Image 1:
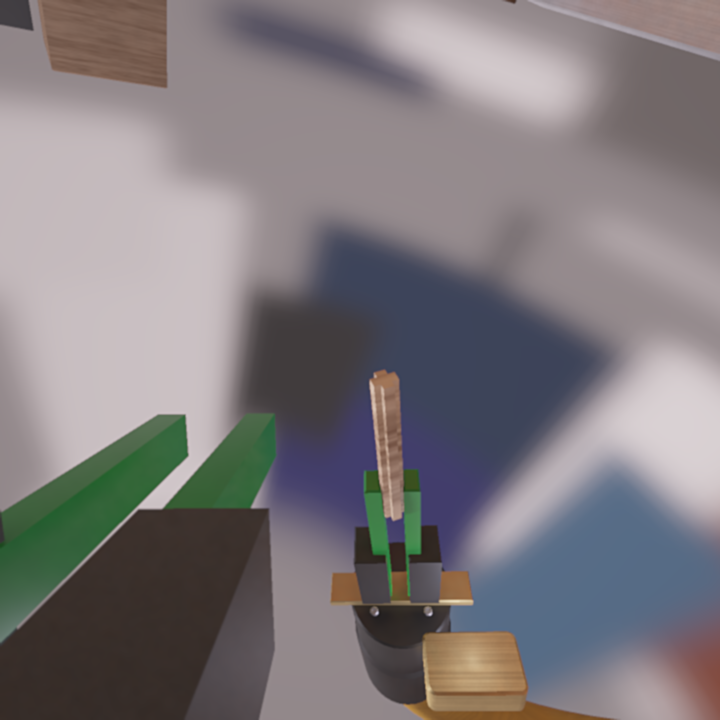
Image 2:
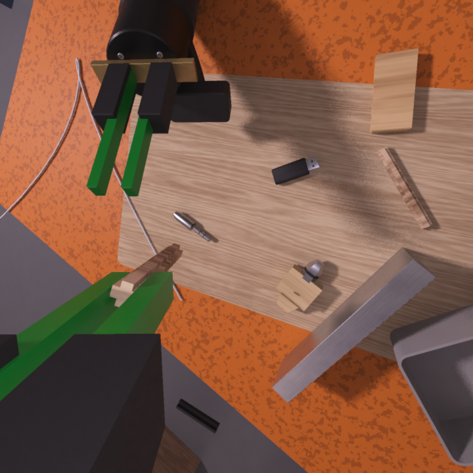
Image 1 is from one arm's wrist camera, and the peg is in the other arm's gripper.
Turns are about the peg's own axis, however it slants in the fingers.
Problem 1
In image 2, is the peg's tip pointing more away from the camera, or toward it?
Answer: away

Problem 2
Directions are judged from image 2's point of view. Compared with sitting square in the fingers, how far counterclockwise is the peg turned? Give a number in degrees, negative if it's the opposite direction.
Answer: -20
